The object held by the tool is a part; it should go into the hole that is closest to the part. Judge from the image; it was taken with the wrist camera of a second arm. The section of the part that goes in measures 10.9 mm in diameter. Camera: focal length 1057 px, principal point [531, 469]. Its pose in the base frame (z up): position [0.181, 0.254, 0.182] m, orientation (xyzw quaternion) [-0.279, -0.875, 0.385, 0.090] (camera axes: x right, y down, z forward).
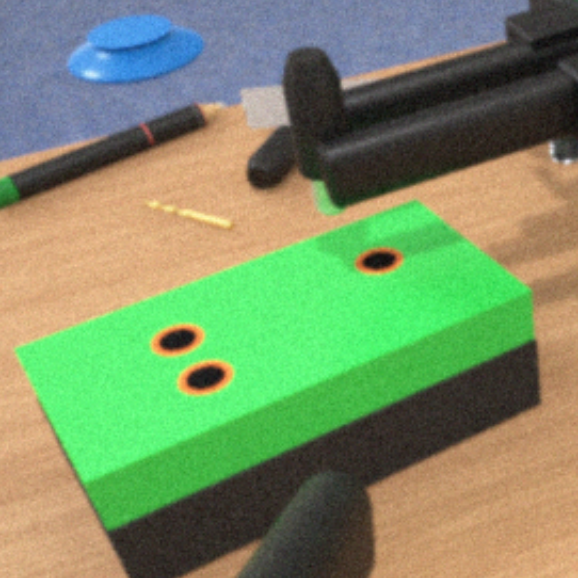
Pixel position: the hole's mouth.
[379, 260]
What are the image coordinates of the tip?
[333, 209]
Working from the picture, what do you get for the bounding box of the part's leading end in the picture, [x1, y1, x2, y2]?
[321, 202, 345, 215]
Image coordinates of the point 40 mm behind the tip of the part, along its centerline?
[311, 84]
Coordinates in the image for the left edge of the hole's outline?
[361, 263]
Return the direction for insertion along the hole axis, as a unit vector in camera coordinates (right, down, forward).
[0.06, 0.72, 0.69]
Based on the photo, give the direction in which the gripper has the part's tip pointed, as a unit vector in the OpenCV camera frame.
[0.02, 0.72, 0.70]
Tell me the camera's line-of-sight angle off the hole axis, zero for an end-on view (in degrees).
59°
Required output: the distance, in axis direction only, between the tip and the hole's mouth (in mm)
17.4 mm
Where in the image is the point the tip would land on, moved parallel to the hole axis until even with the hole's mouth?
[343, 257]
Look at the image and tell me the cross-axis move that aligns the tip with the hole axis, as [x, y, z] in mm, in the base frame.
[-8.2, 9.4, 0.0]
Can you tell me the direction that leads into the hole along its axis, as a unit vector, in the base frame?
[0.00, 0.00, -1.00]
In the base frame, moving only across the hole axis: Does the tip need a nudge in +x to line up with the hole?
No
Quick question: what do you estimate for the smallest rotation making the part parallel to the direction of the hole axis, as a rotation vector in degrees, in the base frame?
[2, 1, 0]
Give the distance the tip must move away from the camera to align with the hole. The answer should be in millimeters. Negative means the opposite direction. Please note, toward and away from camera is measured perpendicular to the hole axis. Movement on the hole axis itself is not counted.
-5.7
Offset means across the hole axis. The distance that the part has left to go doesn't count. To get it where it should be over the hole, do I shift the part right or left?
right
